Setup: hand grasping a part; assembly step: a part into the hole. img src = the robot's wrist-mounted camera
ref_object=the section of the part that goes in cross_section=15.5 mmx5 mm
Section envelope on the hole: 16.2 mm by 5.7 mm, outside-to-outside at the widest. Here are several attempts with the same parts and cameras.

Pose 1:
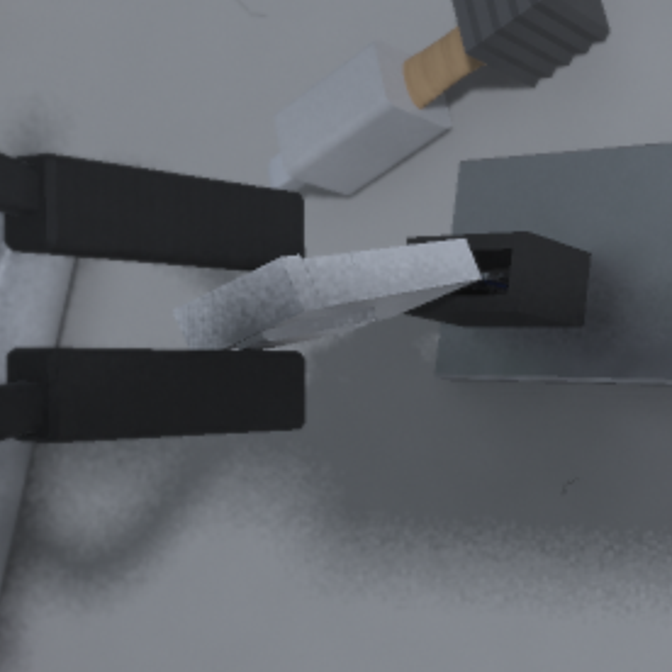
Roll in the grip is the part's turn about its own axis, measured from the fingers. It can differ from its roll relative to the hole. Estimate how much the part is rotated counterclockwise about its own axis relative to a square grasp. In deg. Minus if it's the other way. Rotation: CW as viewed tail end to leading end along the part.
17
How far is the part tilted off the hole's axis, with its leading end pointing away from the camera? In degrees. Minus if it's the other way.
9

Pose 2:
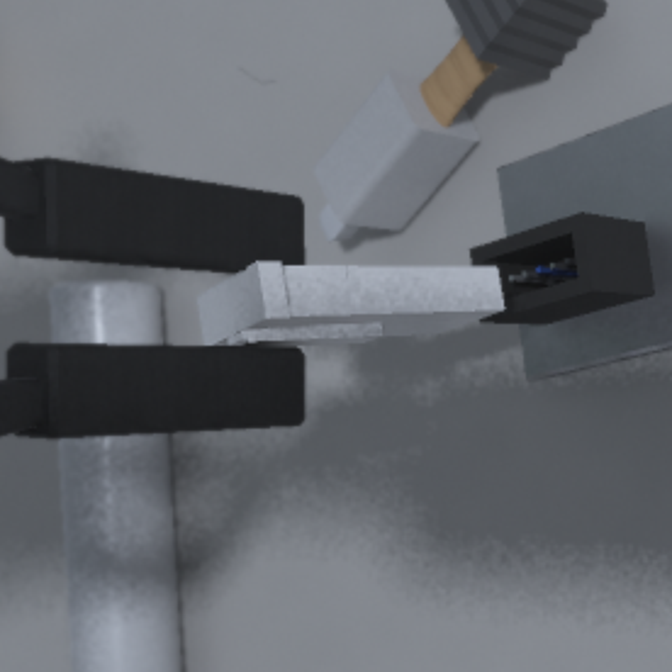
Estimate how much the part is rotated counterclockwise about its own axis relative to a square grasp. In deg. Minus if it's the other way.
10
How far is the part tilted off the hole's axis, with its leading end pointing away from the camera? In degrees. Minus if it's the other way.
-10

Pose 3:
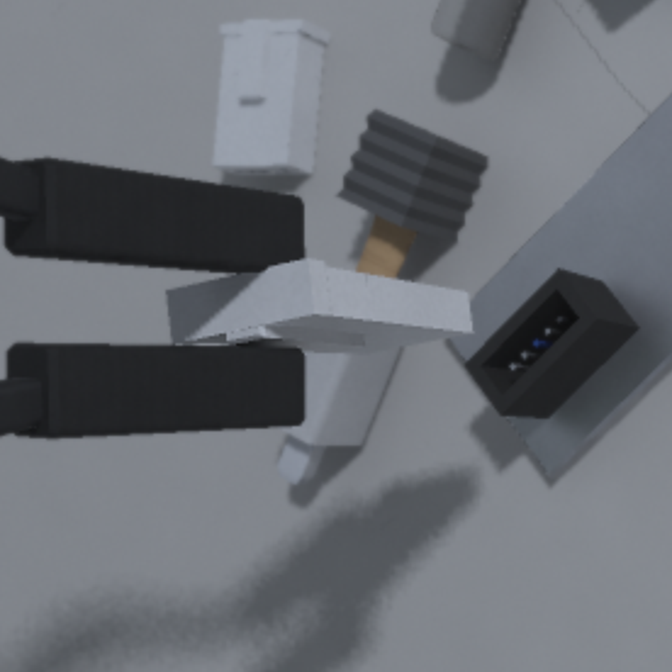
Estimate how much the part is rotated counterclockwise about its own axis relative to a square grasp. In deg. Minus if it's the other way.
10
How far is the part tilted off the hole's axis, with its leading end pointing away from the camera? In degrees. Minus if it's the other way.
3
